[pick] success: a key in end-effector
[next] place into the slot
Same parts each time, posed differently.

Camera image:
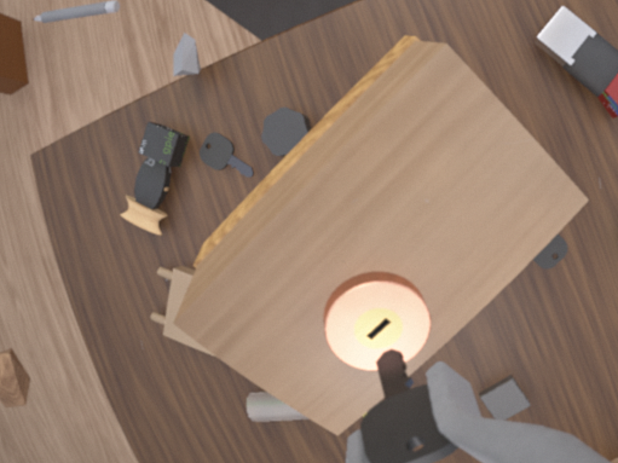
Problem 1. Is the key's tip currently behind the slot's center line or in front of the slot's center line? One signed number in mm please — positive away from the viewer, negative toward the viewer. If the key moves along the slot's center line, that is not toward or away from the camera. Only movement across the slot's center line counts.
1

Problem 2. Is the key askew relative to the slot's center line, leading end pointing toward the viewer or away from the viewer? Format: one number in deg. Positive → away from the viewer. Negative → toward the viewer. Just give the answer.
0

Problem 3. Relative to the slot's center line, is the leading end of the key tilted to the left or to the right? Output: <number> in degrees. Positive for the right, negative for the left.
0

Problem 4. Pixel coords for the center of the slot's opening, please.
(378, 328)

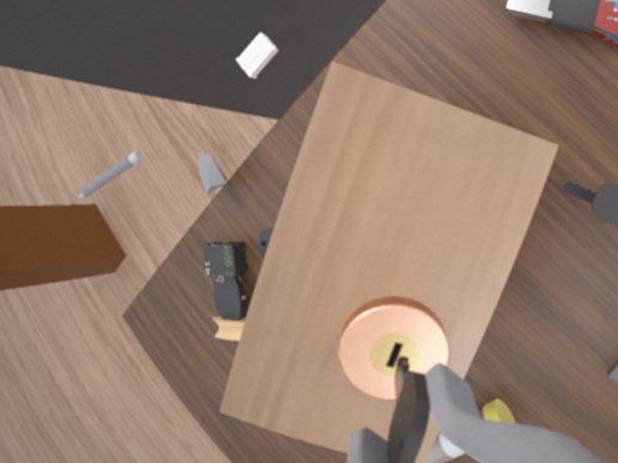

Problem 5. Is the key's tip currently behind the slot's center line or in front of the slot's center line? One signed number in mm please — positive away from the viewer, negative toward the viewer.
1

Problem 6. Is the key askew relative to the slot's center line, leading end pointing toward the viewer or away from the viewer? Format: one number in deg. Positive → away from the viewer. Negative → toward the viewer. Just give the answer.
1

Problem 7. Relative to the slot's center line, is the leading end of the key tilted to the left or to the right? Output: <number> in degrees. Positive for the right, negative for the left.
1

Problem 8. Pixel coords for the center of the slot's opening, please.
(394, 355)

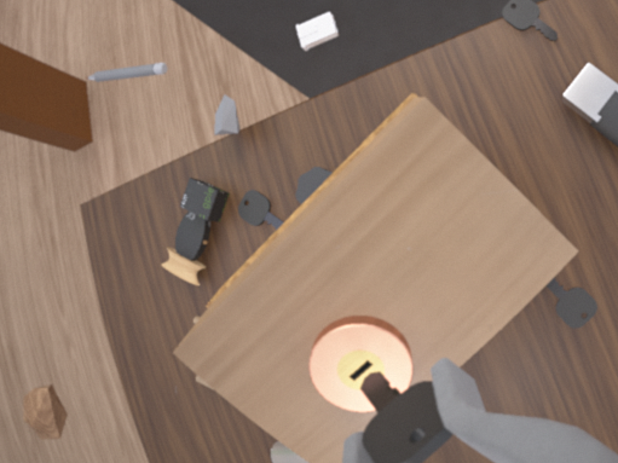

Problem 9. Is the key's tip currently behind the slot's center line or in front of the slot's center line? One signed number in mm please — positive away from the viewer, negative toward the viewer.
-4

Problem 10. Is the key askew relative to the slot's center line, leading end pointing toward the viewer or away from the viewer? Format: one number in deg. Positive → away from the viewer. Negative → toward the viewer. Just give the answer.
8

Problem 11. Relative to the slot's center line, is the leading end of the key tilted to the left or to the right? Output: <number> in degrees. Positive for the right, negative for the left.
-17

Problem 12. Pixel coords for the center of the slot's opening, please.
(360, 370)

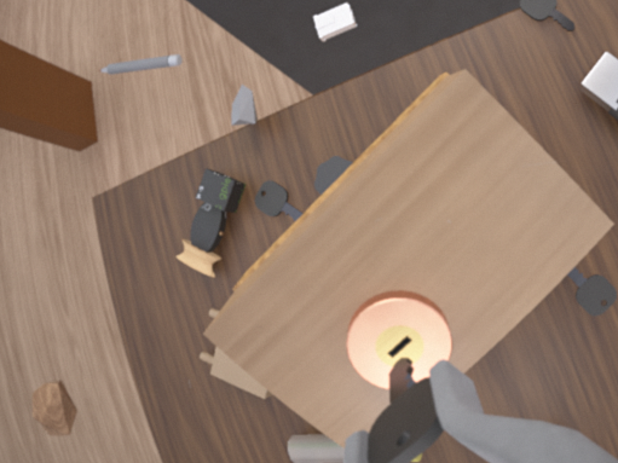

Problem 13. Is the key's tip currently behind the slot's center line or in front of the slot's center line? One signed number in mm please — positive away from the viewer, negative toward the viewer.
0

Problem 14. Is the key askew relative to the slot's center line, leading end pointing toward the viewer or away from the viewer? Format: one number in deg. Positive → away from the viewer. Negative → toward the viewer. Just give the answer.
0

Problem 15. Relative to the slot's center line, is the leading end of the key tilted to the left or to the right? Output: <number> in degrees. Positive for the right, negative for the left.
0

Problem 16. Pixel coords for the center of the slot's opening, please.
(399, 346)

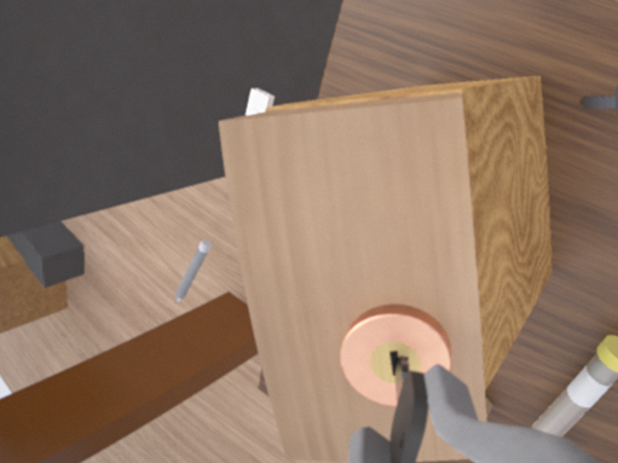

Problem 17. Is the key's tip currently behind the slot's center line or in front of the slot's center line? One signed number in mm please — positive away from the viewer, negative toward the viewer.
-1

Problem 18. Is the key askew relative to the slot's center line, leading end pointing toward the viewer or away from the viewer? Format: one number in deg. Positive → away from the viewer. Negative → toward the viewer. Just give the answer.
4

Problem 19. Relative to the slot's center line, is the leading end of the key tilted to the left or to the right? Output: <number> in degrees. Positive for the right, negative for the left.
-7

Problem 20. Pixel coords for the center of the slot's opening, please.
(395, 363)

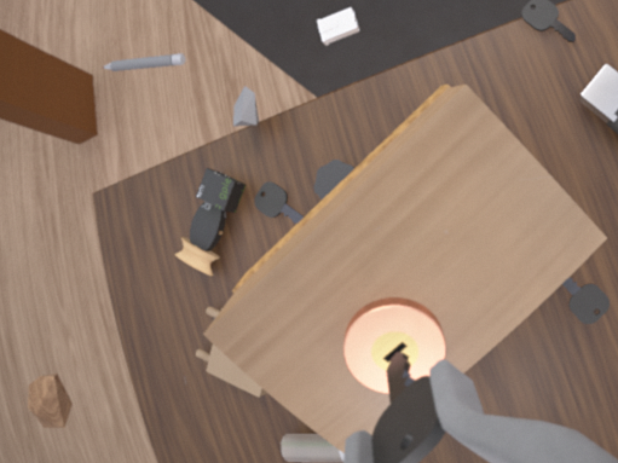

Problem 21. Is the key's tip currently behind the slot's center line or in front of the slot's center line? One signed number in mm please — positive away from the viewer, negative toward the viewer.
-5

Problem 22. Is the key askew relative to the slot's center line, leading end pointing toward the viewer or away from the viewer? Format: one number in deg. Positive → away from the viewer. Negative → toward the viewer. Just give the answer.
-4

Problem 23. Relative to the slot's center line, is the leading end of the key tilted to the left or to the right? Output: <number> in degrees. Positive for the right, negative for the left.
-2

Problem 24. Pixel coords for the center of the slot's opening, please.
(395, 352)

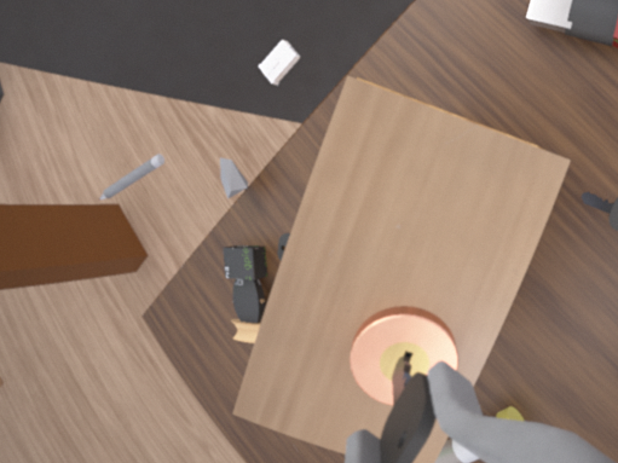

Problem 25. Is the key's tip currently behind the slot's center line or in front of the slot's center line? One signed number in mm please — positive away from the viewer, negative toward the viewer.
-3

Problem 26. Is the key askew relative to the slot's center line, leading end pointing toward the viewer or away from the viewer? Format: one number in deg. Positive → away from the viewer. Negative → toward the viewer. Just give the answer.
0

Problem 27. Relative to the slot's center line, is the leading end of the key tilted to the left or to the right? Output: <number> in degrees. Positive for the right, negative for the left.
-2

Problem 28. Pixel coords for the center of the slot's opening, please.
(404, 363)

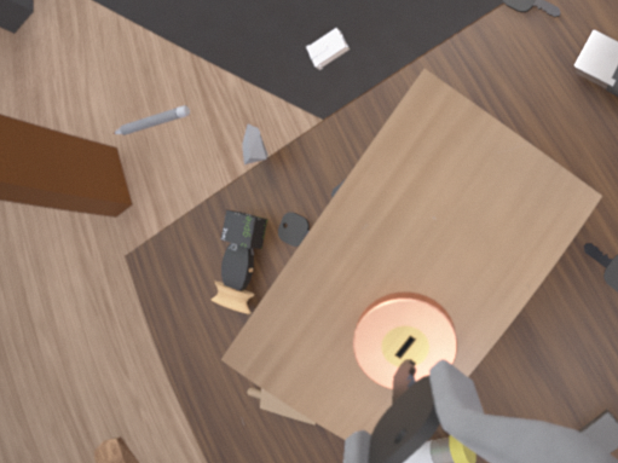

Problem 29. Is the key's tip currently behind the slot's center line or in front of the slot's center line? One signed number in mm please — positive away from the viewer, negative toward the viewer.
0

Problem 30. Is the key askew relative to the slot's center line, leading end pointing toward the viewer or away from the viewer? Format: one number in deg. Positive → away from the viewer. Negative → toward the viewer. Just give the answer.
0

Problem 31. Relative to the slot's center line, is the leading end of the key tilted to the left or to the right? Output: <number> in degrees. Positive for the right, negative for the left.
0

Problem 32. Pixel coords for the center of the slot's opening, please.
(405, 347)
